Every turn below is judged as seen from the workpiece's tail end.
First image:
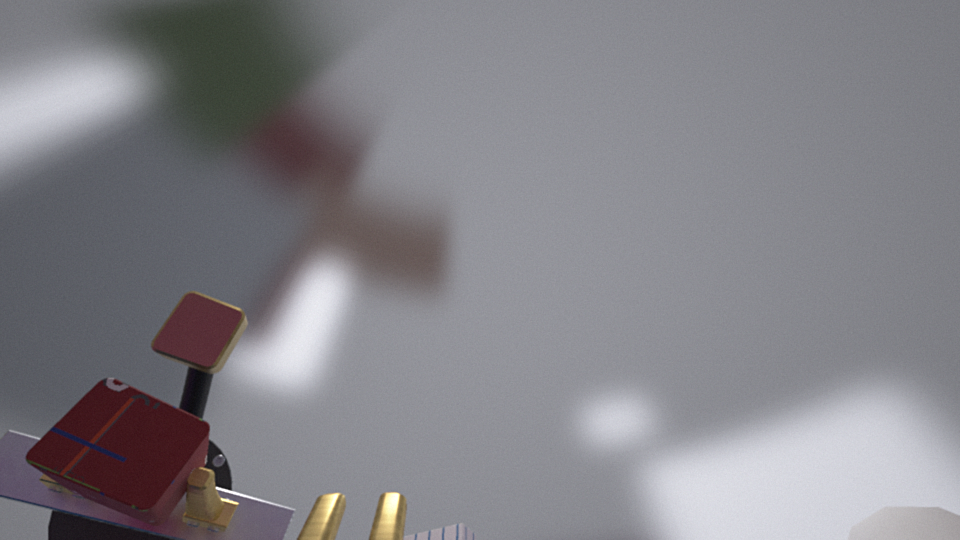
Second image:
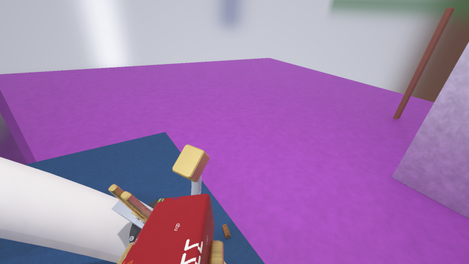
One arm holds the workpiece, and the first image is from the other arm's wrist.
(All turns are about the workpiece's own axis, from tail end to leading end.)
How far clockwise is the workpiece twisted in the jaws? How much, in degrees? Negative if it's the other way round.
-7.1
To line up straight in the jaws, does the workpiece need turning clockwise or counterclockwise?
clockwise
